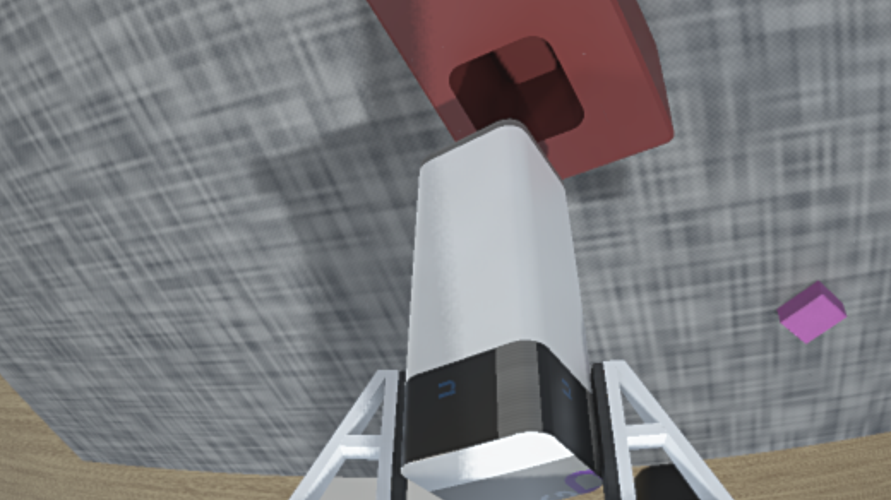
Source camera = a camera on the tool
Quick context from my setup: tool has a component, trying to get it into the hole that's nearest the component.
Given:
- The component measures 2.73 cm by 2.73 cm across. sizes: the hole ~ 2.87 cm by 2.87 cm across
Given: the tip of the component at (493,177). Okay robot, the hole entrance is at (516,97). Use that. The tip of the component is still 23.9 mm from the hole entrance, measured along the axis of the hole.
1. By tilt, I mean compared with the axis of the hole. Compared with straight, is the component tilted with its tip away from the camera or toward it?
It's tilted with its tip toward the camera.
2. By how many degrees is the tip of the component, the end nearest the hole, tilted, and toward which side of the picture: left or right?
9° to the left
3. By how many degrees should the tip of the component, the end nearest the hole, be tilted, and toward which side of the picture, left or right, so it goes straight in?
9° to the right
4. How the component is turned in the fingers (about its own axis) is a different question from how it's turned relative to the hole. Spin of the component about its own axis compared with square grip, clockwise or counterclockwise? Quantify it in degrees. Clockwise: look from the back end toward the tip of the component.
counterclockwise, 28 degrees
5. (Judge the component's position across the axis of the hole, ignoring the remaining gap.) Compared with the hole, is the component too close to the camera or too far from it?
Too far
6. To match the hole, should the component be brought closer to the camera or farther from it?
Closer
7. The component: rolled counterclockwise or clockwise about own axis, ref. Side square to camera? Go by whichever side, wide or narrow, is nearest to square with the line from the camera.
counterclockwise
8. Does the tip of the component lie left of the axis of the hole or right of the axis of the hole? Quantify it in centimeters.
left, 0.20 cm
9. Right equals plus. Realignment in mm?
2.0 mm
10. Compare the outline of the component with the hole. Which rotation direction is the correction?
Clockwise
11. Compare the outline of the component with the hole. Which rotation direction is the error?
Counterclockwise
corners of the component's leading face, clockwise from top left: (412,162), (516,112), (570,191), (473,232)
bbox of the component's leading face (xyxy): [412, 112, 570, 232]
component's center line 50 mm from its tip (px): (500,355)
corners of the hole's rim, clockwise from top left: (441,72), (543,29), (590,123), (493,158)
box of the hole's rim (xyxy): [441, 29, 590, 158]
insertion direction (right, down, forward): [0.16, -0.61, 0.78]
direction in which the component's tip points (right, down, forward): [0.01, -0.69, 0.72]
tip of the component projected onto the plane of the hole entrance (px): (503,125)
